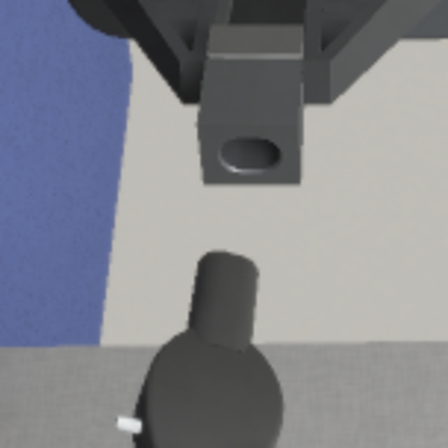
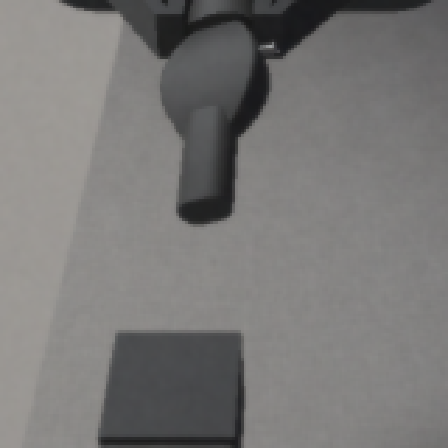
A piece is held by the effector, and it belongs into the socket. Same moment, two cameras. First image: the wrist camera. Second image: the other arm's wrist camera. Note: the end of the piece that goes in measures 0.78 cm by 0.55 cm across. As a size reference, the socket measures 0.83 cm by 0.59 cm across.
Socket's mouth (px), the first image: (249,155)
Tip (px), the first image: (228,268)
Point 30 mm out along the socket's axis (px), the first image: (234,323)
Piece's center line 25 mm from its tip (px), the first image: (208,418)
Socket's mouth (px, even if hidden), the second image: (182,365)
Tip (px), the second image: (205,211)
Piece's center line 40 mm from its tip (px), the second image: (221,12)
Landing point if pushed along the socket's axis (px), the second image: (190,349)
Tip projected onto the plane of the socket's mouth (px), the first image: (241,140)

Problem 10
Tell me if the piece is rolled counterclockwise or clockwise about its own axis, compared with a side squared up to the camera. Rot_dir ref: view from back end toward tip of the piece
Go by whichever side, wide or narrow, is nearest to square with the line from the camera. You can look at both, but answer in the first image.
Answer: Clockwise

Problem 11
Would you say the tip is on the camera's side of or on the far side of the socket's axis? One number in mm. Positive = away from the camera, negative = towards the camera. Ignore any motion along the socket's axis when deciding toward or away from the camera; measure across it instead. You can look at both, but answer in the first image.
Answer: -3

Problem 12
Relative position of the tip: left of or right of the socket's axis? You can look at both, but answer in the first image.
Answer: Left

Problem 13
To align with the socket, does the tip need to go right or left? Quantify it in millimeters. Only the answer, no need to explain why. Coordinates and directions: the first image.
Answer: Right, 1 mm

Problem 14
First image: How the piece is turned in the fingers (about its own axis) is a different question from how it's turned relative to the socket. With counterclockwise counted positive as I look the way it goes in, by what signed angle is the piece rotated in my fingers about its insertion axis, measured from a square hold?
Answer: -19.0°

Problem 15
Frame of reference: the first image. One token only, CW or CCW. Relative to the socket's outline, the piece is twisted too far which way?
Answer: CW

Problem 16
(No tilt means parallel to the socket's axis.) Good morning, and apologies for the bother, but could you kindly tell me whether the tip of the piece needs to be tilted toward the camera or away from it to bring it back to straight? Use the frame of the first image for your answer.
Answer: Toward

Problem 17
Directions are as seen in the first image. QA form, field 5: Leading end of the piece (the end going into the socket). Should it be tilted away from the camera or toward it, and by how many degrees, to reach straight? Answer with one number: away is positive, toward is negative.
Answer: -8.9°

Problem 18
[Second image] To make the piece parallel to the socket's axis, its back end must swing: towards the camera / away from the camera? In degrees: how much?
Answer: Away, 8.9°

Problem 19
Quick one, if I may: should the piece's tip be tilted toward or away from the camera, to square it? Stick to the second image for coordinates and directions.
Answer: Toward
